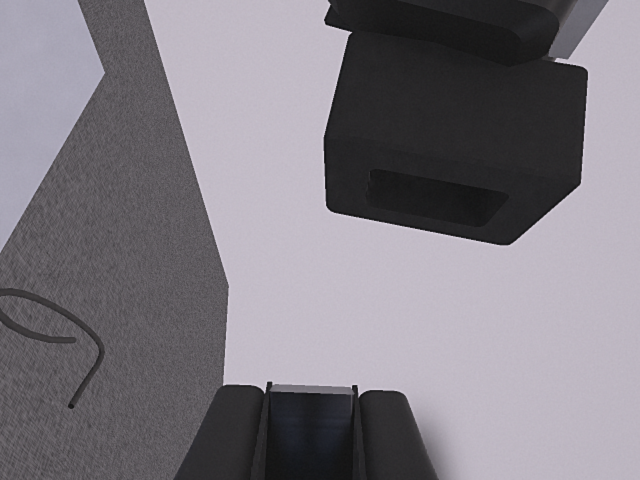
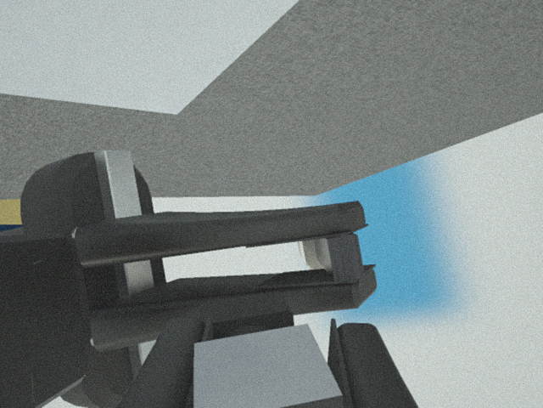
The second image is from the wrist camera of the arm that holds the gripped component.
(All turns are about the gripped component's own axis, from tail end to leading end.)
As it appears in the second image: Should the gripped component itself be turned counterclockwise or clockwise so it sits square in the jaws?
Clockwise
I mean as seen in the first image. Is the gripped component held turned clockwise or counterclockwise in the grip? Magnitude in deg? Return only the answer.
8 degrees clockwise
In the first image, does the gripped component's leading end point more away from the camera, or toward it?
Toward
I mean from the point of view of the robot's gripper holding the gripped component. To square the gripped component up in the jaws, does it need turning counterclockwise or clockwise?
Clockwise
